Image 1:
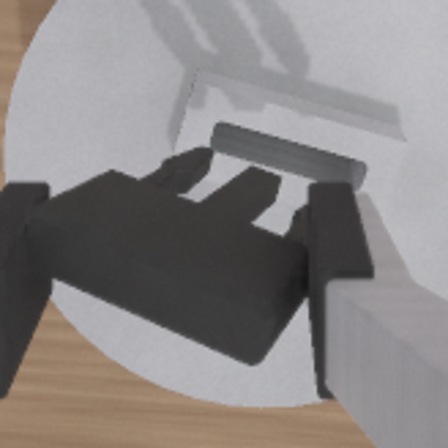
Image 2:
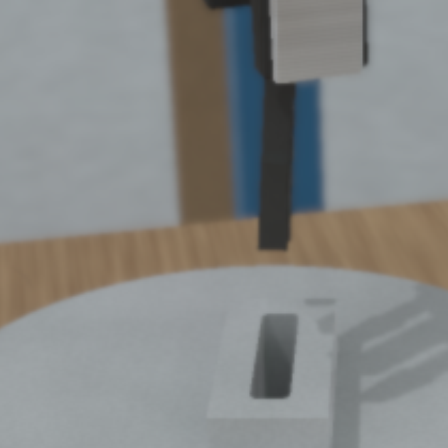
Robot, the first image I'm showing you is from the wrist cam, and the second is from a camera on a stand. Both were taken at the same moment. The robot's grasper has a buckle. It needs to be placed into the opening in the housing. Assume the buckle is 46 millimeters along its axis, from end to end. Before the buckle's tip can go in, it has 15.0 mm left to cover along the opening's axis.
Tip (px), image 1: [264, 182]
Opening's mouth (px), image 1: [288, 156]
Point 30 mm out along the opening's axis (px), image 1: [296, 236]
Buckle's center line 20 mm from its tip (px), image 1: [221, 217]
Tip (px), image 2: [274, 245]
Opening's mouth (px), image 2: [275, 354]
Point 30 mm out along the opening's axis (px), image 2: [265, 155]
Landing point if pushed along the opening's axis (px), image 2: [279, 340]
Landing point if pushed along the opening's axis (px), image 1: [263, 147]
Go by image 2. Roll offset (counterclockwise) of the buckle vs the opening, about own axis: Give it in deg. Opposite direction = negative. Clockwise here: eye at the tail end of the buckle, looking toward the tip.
2
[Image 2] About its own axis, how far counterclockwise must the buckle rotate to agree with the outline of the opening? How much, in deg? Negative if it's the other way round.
-2
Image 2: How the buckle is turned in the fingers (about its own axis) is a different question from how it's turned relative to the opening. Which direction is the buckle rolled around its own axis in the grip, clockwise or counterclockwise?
Clockwise
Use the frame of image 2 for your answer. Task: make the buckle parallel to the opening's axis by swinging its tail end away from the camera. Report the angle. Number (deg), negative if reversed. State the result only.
-19
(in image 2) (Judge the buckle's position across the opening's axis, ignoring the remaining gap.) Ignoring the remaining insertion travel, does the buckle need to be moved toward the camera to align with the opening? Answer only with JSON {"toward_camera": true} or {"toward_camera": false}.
{"toward_camera": true}
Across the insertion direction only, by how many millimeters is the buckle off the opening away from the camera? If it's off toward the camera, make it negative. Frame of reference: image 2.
+4.4 mm
